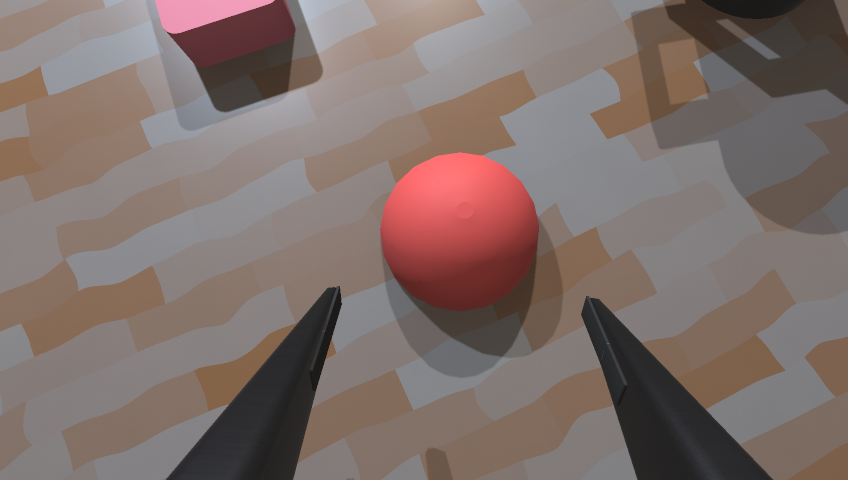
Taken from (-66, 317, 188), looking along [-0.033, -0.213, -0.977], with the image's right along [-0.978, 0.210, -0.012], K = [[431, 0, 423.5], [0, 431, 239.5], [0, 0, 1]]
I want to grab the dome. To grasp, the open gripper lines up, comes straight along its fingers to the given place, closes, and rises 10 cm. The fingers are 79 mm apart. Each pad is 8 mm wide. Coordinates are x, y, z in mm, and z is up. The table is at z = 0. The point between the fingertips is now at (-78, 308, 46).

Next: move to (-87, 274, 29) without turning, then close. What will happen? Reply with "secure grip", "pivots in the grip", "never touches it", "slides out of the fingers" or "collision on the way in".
slides out of the fingers
